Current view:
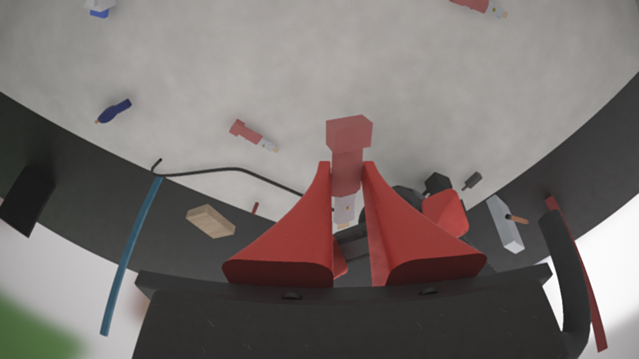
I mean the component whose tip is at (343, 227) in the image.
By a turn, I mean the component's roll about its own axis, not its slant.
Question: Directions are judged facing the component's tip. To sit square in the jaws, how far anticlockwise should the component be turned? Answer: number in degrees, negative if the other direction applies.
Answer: +23

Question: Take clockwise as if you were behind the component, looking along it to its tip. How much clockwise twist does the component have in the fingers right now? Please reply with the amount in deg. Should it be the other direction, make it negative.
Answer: -23
